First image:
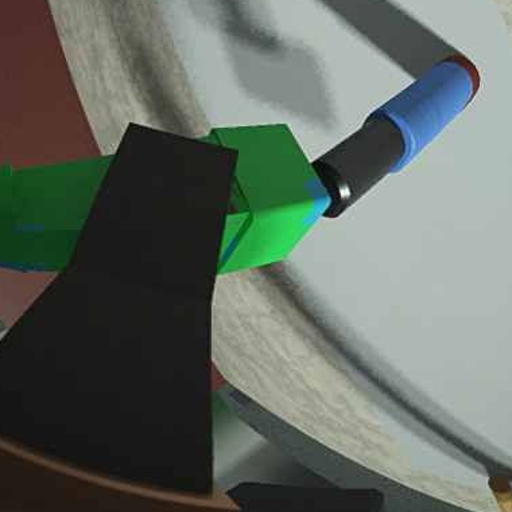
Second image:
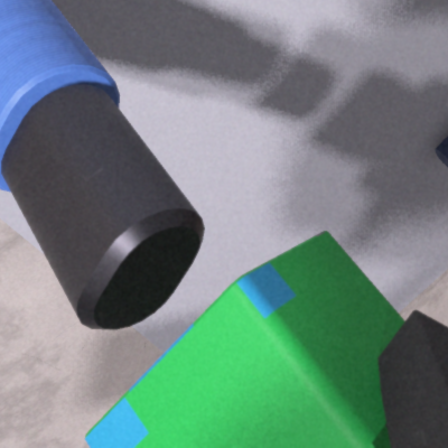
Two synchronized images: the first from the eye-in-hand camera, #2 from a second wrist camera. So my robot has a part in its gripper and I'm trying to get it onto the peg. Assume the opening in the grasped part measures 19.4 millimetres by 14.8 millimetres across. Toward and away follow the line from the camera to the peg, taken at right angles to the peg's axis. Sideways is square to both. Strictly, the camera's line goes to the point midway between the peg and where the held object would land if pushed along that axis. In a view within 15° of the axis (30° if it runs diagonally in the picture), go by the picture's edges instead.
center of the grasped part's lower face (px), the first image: [284, 194]
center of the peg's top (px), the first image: [320, 193]
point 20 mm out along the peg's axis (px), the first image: [257, 238]
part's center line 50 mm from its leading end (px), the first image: [56, 221]
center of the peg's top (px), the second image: [148, 279]
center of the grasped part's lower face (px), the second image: [213, 326]
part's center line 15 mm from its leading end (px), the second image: [302, 444]
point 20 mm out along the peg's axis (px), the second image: [245, 431]
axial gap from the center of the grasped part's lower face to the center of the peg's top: 7.4 mm
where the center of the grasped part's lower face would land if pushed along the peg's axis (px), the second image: [180, 278]
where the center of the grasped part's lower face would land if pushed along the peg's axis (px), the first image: [306, 179]
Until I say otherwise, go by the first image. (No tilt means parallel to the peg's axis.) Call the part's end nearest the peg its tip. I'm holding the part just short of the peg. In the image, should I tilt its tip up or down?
Up
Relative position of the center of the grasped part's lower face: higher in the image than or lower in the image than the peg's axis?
higher
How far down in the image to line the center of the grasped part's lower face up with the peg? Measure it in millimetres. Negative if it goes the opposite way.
4.8
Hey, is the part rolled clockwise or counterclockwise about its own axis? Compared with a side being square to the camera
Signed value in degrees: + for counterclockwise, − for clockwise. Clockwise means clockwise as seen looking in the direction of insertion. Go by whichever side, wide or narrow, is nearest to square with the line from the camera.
29
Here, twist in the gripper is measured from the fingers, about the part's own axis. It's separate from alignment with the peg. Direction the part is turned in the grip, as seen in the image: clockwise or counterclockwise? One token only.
counterclockwise
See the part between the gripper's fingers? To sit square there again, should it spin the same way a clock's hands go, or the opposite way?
It should spin the same way as a clock's hands, by 2°.
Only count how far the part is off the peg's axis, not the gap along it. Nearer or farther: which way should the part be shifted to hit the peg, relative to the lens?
Nearer
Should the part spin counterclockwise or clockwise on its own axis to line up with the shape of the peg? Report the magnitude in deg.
0°
